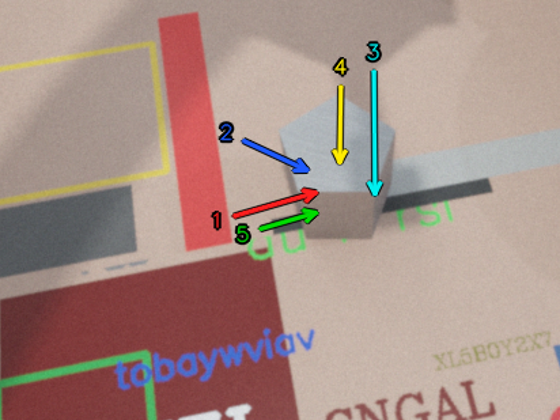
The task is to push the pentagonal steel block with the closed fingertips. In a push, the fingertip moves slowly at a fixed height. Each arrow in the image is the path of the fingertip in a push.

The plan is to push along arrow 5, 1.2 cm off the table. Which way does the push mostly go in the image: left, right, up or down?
right

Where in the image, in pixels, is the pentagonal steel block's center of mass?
[338, 174]

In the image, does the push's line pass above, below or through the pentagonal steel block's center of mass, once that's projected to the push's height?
Below it

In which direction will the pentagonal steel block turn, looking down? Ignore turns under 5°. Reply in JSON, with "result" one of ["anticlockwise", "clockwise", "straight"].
{"result": "anticlockwise"}
